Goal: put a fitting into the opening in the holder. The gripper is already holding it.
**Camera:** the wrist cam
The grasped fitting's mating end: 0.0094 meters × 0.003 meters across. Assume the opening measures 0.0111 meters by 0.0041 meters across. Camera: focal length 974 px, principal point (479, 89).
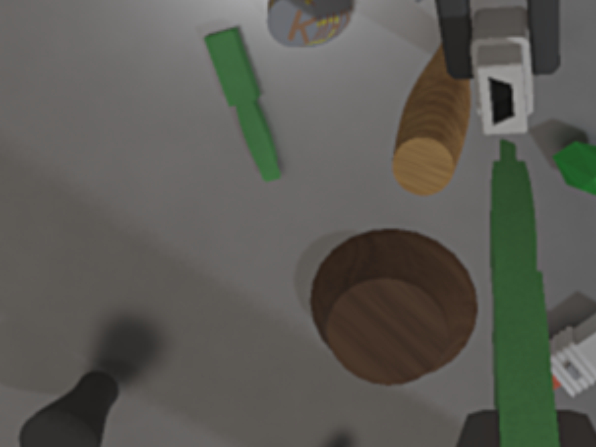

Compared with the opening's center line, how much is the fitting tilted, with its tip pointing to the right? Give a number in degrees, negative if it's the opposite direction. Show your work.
Tip at (506, 153)
50 mm back along its center line: (519, 347)
If it were straight, that would be at (503, 348)
The difference has a component of 15.5 px to the right
At about 6.77 px/mm, that's 15.5 / 6.77 = 2.3 mm
Its rear end leans asin(2.3 / 50) = 3° that way, so its tip points to the left
Answer: -3

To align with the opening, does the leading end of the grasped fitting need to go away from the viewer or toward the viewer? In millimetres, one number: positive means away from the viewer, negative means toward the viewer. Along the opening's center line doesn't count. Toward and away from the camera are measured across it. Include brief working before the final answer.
Tip at (506, 153), opening at (502, 101)
Gap along the axis ≈ 20.4 mm
Pushed straight in, it lands at (507, 97)
Its miss has a component of 3.5 px toward the viewer
Scale that way ≈ 4.05 px/mm
Offset = 3.5 / 4.05 = 0.9 mm
Answer: +0.9
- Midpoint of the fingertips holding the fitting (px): (525, 428)
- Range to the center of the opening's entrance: 20.5 cm
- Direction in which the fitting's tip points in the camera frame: [-0.01, -0.52, 0.86]
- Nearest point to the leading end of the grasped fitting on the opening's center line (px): (500, 157)
